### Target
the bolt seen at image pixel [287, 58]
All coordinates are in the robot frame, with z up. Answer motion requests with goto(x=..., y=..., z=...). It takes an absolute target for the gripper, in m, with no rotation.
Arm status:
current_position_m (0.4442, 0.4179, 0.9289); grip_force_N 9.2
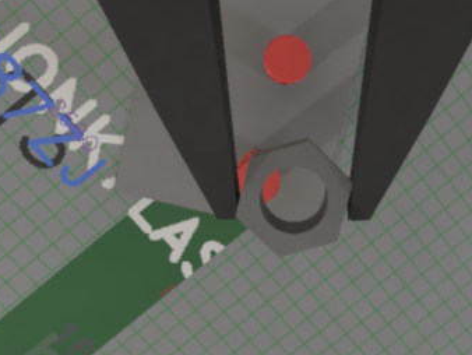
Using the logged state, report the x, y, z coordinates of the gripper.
(0.4442, 0.4179, 0.9289)

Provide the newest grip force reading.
9.2 N

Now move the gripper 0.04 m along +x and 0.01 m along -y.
goto(x=0.4842, y=0.4079, z=0.9289)
